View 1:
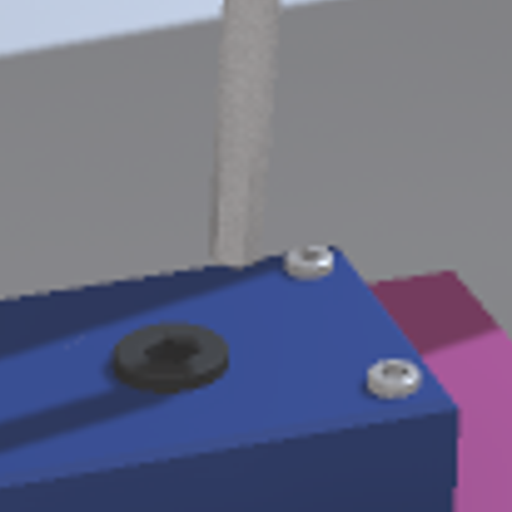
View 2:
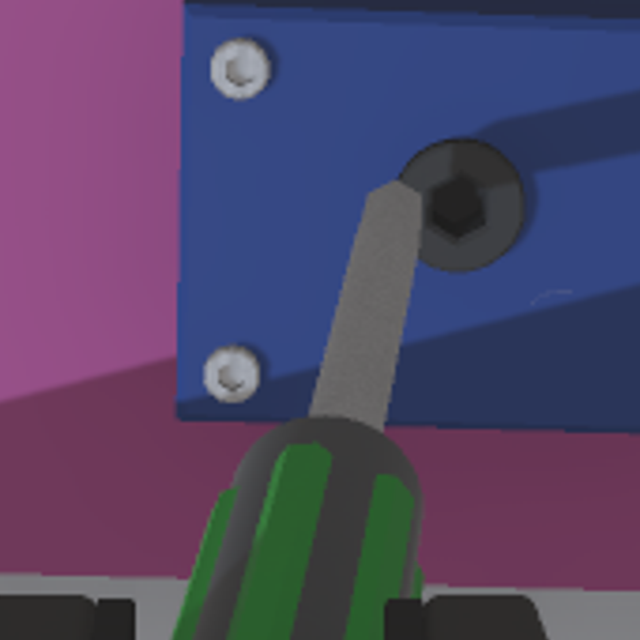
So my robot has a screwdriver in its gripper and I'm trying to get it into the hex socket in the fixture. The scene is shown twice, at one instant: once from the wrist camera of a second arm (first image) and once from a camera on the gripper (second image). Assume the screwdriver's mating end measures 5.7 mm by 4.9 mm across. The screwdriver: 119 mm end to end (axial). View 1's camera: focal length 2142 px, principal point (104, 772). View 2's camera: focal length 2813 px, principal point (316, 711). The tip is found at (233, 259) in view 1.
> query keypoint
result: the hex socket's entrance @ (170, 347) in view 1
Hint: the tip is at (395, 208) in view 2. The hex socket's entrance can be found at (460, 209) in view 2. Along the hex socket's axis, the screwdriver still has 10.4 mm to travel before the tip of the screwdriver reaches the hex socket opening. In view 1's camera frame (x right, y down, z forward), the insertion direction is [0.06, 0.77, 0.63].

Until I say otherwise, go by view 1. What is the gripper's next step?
Tilt the screwdriver's back end 5° left and 5° to the near side, pivoting on its tip. Turn it 2° clockwise, as seen from its back end. Move the screwdriver 7 mm left and 1 mm to the far side. Then guide it straight in.
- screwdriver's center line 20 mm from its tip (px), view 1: (246, 69)
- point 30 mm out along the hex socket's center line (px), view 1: (157, 80)
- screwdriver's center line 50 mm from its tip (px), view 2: (349, 406)
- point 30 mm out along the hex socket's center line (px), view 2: (482, 295)
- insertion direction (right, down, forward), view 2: [-0.02, -0.41, 0.91]
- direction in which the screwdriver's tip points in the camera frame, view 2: [0.09, -0.46, 0.88]
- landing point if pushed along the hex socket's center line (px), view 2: (390, 181)
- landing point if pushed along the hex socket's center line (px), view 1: (235, 348)
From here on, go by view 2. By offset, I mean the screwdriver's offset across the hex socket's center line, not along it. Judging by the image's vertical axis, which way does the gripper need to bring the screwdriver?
Down
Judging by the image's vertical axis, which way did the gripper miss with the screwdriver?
Up
